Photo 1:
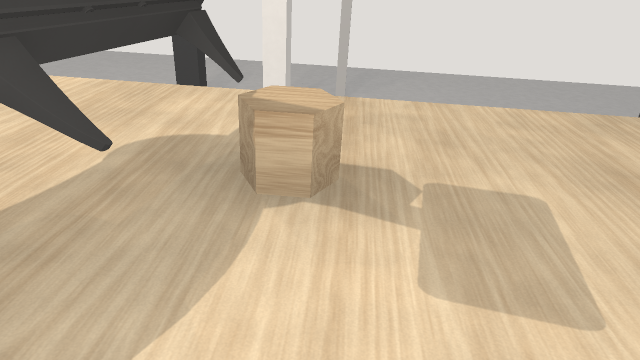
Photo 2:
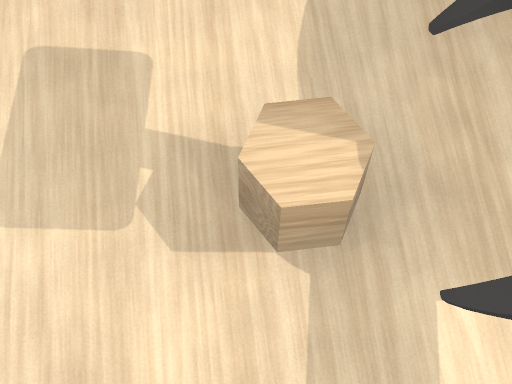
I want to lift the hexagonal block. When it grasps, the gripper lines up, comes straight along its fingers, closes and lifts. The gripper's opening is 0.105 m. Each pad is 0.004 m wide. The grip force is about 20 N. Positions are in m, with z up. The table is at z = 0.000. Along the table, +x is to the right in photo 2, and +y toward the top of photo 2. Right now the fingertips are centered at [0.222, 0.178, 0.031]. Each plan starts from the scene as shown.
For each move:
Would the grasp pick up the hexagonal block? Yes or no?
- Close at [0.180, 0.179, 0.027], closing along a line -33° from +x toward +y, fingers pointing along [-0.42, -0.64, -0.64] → Yes
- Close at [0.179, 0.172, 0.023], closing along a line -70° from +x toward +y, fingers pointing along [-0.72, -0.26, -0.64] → Yes
